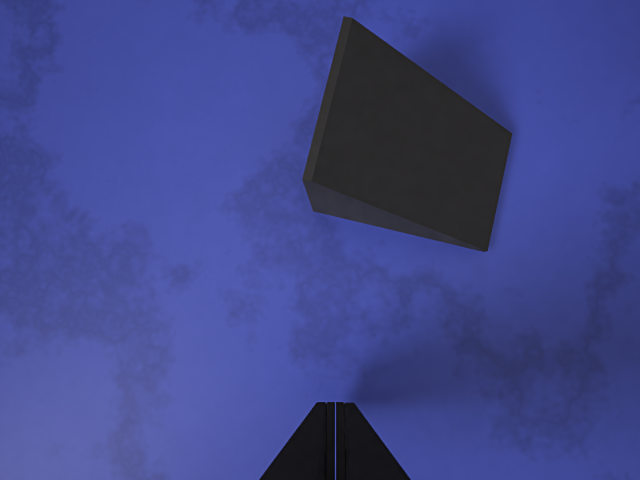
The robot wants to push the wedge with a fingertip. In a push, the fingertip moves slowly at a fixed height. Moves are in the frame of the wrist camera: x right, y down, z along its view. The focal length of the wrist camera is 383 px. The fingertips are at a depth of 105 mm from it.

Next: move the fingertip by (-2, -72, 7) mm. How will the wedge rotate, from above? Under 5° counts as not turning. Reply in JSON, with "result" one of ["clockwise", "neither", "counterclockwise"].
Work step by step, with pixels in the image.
The push goes from (335, 418) to (326, 161).
In the image, it goes mostly up.
The center of mass is at (392, 154). Projected to the push's height, it's at (390, 159).
The push's line passes left of the center of mass.
Pushing up, left of the center of mass, turns it clockwise.
Answer: {"result": "clockwise"}
